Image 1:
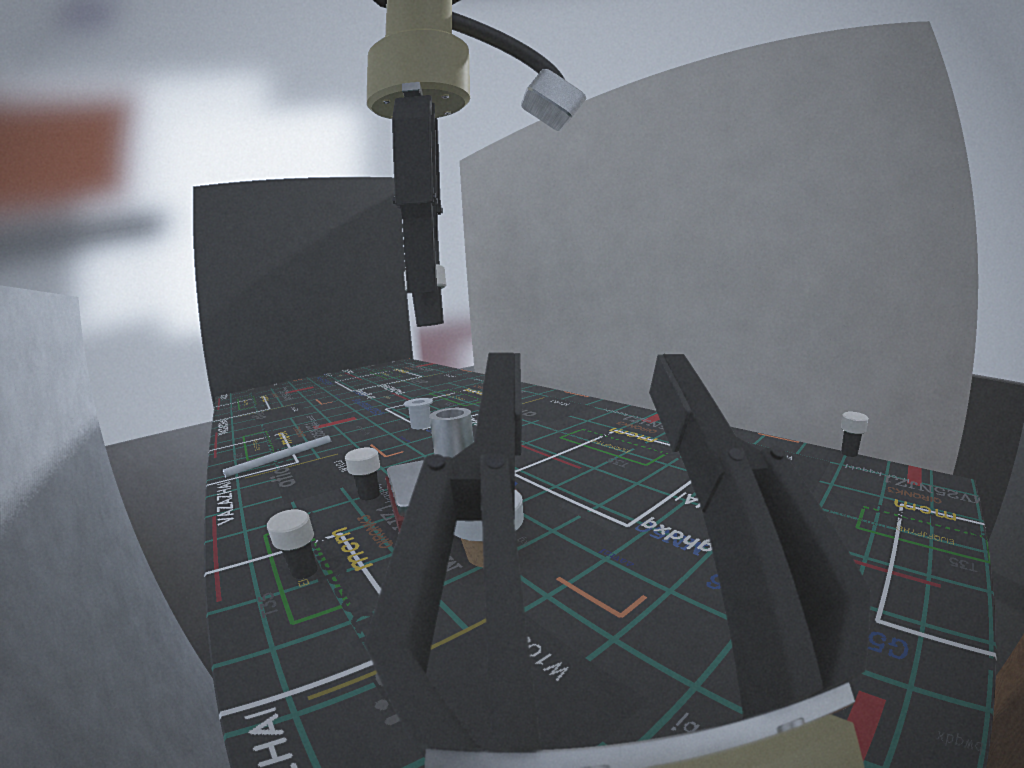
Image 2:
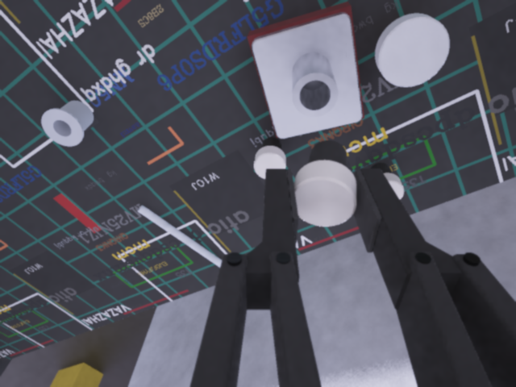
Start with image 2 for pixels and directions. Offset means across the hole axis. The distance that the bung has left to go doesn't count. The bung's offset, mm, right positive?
2.3 mm
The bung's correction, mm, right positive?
-2.3 mm
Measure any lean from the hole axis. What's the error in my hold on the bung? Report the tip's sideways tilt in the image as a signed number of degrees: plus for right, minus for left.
8.6°
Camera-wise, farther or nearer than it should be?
Farther
